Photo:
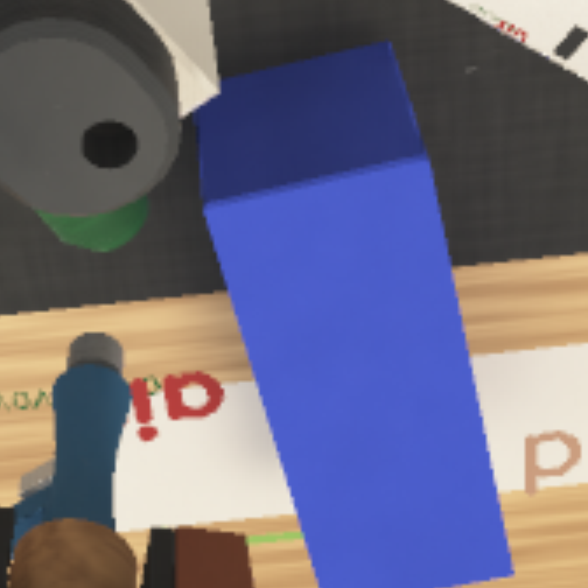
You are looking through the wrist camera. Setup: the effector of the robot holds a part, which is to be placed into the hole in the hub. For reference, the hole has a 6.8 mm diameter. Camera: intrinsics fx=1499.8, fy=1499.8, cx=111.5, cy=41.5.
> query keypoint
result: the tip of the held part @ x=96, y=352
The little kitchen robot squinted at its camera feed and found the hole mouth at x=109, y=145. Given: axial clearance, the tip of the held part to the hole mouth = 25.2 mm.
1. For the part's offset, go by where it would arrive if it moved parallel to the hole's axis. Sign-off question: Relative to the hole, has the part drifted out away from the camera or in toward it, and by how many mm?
Out away from the camera, 9 mm
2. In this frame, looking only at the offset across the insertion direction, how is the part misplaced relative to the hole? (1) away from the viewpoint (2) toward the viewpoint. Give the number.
1
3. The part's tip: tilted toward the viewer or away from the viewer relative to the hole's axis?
Away
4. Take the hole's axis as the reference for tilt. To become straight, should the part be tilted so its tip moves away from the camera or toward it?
It should be tilted so its tip moves toward the camera.
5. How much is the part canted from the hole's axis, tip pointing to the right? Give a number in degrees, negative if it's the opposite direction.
4
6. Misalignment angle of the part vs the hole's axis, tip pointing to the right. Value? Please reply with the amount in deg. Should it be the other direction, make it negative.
4
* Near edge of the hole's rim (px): x=109, y=120
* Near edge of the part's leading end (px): x=96, y=330
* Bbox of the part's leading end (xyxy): [68, 330, 124, 374]
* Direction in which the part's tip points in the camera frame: [0.06, -0.47, 0.88]
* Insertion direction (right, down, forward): [-0.01, -0.51, 0.86]
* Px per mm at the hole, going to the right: 8.5
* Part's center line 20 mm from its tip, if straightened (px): x=95, y=498
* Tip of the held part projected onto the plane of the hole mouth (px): x=96, y=208
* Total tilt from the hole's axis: 4 deg
